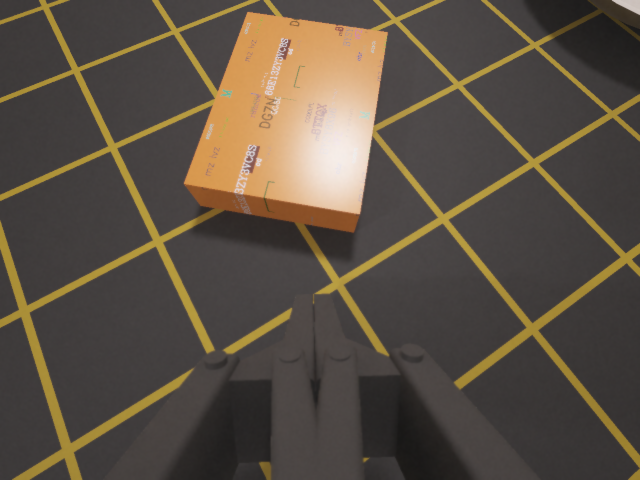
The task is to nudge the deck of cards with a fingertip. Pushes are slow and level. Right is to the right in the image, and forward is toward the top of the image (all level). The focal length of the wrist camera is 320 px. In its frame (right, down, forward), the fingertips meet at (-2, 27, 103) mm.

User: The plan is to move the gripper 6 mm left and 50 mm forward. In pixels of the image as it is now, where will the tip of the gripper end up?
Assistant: (297, 187)

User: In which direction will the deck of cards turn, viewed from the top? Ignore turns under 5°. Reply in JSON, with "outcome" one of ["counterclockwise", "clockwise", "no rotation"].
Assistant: {"outcome": "no rotation"}

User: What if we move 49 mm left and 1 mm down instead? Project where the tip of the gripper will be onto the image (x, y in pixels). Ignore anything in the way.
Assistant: (163, 323)
